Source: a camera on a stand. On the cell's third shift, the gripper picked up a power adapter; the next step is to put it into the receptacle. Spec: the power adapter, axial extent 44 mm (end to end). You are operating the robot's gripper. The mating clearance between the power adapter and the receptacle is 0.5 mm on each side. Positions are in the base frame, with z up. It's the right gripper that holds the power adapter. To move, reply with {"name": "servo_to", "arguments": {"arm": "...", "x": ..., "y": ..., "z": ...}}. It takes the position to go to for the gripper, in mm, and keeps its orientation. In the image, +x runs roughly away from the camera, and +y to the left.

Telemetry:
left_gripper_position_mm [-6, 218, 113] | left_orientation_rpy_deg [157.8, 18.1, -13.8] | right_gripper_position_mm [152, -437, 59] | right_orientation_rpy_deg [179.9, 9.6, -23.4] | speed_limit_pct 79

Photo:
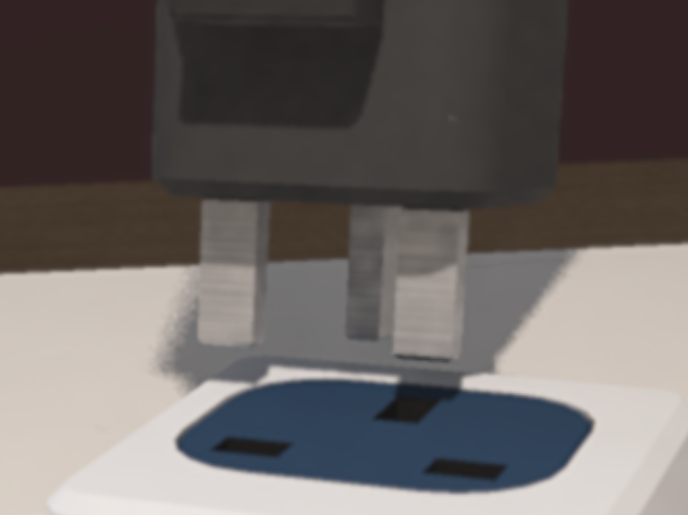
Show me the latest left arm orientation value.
[157.8, 18.1, -13.8]
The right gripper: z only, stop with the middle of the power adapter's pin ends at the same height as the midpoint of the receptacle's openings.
{"name": "servo_to", "arguments": {"arm": "right", "x": 152, "y": -437, "z": 55}}
